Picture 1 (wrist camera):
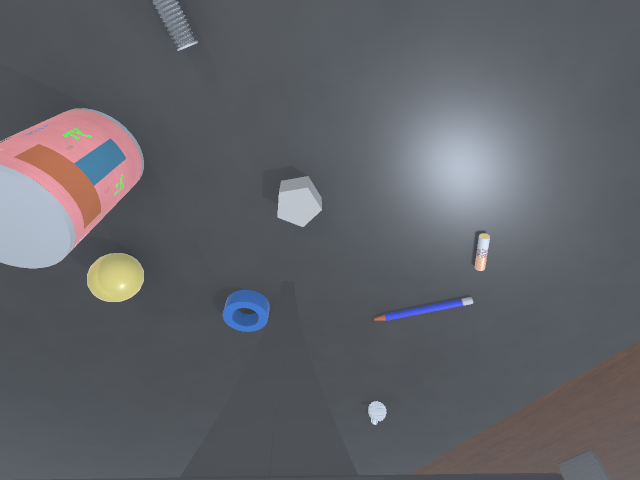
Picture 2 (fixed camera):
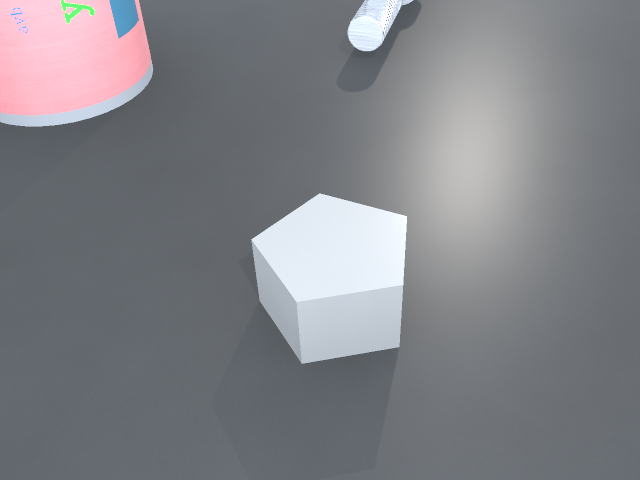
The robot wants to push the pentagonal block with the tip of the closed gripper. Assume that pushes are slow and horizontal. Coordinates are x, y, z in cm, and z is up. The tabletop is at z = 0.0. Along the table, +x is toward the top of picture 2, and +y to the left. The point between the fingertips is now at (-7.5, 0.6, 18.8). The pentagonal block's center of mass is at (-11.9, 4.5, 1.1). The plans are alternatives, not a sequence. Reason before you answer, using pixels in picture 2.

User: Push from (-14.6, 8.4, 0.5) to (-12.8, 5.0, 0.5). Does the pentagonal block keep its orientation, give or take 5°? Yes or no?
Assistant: Center of mass: (336, 276)
Path: (178, 379) to (317, 319)
Looking along the push, its line passes 0.5 cm right of the center of mass.
Pushing on the right turns it counterclockwise.
Answer: No

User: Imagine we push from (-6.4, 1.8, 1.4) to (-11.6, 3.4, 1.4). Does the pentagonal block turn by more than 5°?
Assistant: Center of mass: (336, 276)
Path: (417, 148) to (379, 260)
Looking along the push, its line passes 1.0 cm left of the center of mass.
Pushing on the left turns it clockwise.
Answer: Yes.

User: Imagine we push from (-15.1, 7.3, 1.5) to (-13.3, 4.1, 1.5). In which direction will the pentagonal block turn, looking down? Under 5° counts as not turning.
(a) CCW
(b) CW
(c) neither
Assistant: Center of mass: (336, 276)
Path: (216, 368) to (354, 308)
Looking along the push, its line passes 1.5 cm right of the center of mass.
Pushing on the right turns it counterclockwise.
Answer: a

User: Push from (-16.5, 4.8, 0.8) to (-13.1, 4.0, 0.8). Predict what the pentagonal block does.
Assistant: Center of mass: (336, 276)
Path: (326, 439) to (359, 320)
Looking along the push, its line passes 0.8 cm right of the center of mass.
Pushing on the right turns it counterclockwise.
Answer: It slides, and turns counterclockwise by about 20° (seen from above).

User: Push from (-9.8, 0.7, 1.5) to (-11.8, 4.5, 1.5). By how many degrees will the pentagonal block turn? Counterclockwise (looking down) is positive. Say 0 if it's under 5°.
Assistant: Center of mass: (336, 276)
Path: (469, 213) to (336, 267)
The line of the push goes through the center of mass.
That leaves almost no lever to turn it.
Answer: 0
